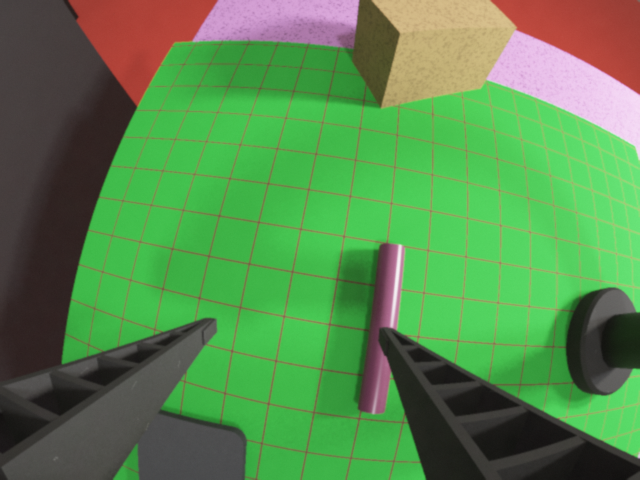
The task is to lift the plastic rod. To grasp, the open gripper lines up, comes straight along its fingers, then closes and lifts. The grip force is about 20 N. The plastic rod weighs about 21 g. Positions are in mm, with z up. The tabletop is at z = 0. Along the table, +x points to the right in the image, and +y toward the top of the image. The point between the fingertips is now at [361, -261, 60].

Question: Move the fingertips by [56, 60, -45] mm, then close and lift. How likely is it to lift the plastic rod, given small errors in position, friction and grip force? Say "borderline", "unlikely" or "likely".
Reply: unlikely

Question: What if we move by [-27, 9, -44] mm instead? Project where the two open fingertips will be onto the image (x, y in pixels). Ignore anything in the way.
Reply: [198, 308] and [317, 316]

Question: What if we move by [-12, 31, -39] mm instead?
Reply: [220, 270] and [343, 277]
